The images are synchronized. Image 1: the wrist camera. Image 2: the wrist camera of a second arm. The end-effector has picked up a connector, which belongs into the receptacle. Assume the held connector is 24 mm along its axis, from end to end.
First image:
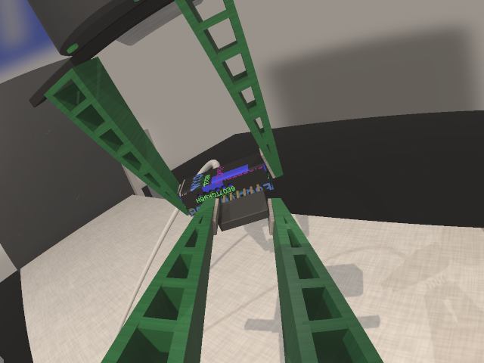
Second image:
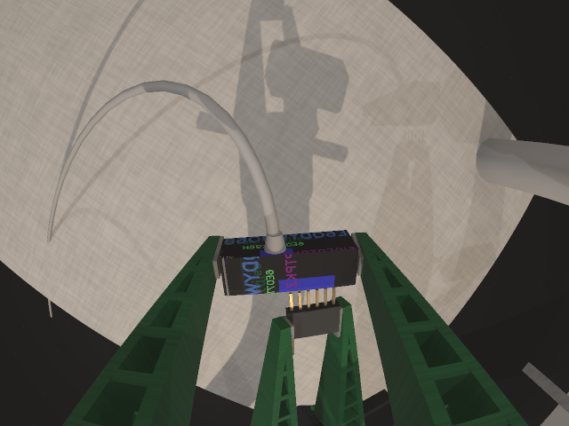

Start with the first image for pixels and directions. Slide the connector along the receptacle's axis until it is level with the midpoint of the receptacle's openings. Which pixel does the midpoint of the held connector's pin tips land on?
[240, 185]
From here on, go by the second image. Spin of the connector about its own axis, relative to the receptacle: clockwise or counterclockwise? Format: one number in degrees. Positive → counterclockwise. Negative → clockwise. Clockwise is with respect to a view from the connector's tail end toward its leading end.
-2.3
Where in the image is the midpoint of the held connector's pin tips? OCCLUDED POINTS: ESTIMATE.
[312, 290]
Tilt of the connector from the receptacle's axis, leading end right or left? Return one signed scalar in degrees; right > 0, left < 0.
-1.5
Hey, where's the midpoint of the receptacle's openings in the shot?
[277, 286]
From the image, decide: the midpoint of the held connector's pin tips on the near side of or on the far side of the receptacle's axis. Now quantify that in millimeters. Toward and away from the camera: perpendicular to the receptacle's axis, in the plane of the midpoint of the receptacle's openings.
4.0 mm to the far side
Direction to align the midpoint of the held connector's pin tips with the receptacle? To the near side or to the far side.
Near side
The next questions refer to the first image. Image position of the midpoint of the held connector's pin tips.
[240, 190]
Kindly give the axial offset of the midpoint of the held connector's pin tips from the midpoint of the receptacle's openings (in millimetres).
4.9
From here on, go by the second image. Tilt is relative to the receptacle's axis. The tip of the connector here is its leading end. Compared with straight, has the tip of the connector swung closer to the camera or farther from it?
closer
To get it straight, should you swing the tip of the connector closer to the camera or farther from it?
farther
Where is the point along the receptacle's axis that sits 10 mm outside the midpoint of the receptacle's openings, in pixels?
[278, 307]
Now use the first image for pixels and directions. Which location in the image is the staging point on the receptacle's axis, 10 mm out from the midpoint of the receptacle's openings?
[212, 200]
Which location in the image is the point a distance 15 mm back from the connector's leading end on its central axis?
[242, 208]
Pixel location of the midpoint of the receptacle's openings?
[214, 190]
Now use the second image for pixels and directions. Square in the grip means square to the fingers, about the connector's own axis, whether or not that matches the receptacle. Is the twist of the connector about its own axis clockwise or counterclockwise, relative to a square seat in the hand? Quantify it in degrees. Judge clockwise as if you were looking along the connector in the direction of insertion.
18.9 degrees counterclockwise
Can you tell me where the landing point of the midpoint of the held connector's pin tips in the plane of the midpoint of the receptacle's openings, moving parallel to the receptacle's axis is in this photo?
[312, 279]
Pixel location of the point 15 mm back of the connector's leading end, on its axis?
[313, 317]
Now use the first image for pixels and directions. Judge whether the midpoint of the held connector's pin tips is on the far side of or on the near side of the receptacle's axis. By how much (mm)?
3.8 mm to the near side
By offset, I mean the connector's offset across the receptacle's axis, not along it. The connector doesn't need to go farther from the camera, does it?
Yes, it does.
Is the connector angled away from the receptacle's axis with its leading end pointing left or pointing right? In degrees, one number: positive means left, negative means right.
2.6
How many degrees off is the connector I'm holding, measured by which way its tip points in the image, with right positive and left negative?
-2.6°
